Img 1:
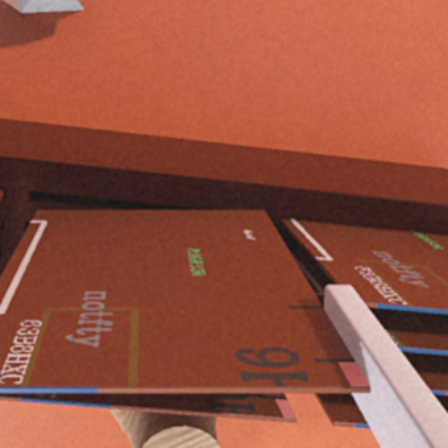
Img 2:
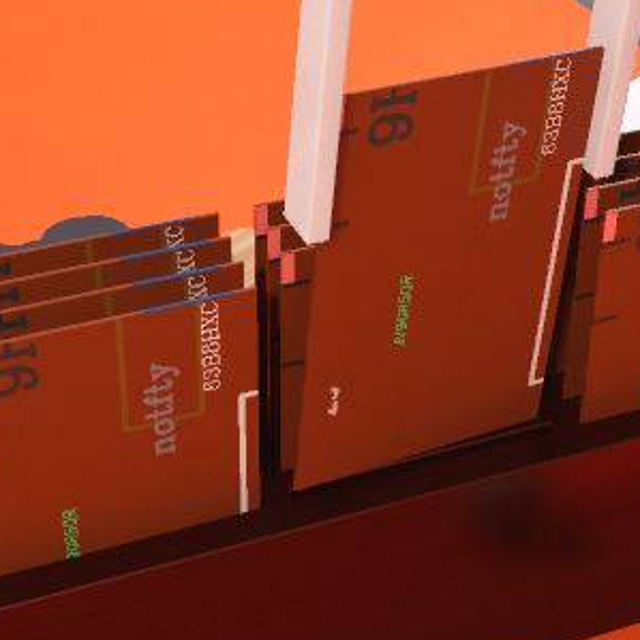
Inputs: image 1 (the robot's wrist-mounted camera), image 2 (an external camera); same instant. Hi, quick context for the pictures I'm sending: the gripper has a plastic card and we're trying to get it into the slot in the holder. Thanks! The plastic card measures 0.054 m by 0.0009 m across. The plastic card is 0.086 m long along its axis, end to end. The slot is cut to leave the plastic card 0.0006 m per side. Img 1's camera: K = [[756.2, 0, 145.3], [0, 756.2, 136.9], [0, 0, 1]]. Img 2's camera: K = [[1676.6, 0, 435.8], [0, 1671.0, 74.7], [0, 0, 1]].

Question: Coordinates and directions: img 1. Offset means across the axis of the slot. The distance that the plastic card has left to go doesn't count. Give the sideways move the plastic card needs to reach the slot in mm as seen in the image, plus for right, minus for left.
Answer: -1.1 mm
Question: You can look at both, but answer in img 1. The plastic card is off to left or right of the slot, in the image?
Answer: Right
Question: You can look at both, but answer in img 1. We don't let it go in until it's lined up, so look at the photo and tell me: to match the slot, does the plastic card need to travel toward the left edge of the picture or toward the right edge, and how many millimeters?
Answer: Toward the left edge, 1.1 mm
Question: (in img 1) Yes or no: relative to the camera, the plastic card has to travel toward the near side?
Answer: Yes
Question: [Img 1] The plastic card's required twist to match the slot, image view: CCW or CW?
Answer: CW
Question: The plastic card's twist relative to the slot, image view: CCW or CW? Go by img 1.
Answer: CCW
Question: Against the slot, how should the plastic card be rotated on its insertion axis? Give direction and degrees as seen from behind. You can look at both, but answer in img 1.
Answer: Clockwise 7.2°
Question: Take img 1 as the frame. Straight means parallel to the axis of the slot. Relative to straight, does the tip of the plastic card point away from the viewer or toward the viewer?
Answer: away
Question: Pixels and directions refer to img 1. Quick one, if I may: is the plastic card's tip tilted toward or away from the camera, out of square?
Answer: Away
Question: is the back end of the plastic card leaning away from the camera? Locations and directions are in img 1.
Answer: no
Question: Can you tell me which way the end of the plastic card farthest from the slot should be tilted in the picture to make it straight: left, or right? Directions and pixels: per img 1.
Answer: Right
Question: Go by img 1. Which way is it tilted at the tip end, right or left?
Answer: right
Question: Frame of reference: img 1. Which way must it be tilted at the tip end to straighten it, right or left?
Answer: left
